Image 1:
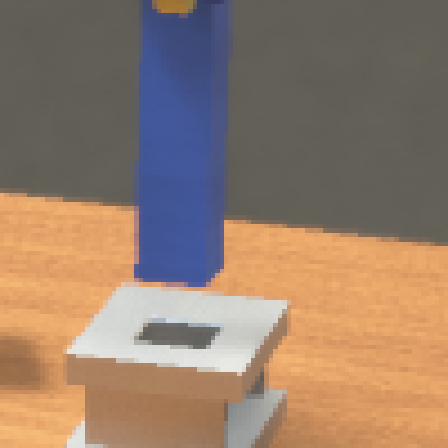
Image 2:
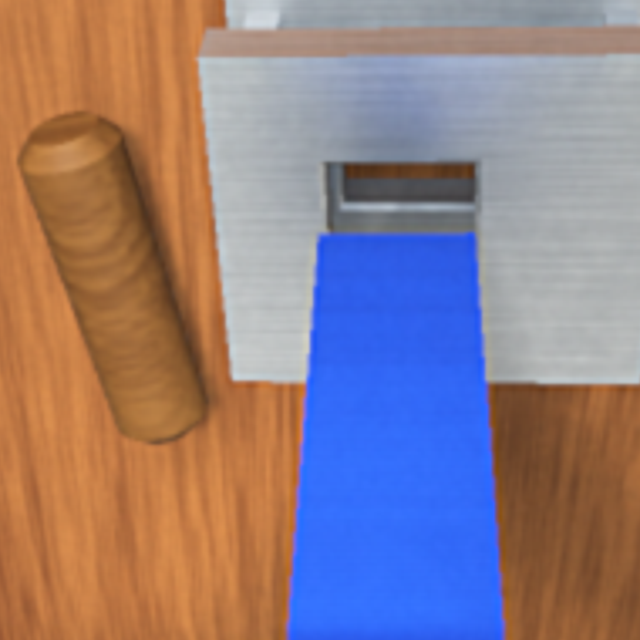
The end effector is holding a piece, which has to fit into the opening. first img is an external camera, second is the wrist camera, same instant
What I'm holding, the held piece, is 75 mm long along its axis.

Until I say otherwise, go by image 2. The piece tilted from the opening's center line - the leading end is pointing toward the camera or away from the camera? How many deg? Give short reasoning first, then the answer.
If it were straight, the piece would be seen about 32° from end-on
It's seen about 31° from end-on
Its back end leans 32 - 31 = 1° toward the camera, so its leading end points away from the camera
=> away, 1°
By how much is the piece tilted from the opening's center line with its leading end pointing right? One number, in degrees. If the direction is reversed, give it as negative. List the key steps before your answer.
Leading end at (396, 302)
30 mm back along its center line: (395, 523)
If it were straight, that would be at (379, 527)
The difference has a component of 15.7 px right
At about 13.91 px/mm, that's 15.7 / 13.91 = 1.1 mm
Its back end leans asin(1.1 / 30) = 2° that way, so its leading end points left
=> -2
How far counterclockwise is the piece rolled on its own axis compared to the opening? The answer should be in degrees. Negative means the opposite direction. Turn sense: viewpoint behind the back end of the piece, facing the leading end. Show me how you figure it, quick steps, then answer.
Across its leading end, its midline runs from (320, 303) to (472, 302)
Matched to the opening, that would run from (320, 304) to (472, 301)
So it's rolled about 1° clockwise
=> -1
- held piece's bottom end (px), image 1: (179, 274)
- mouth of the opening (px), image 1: (177, 332)
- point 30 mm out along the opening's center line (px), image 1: (182, 175)
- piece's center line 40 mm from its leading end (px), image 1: (185, 57)
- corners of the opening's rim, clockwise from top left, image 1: (150, 317), (221, 324), (204, 348), (132, 340)
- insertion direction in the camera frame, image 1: [-0.05, 0.94, 0.34]
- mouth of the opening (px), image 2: (400, 235)
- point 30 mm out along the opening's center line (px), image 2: (386, 433)
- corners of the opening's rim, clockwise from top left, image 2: (323, 166), (476, 165), (473, 300), (330, 299)
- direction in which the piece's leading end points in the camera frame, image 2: [0.02, -0.70, 0.71]
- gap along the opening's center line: 11.3 mm
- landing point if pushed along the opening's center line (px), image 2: (401, 235)
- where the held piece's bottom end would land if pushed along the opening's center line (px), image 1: (177, 332)
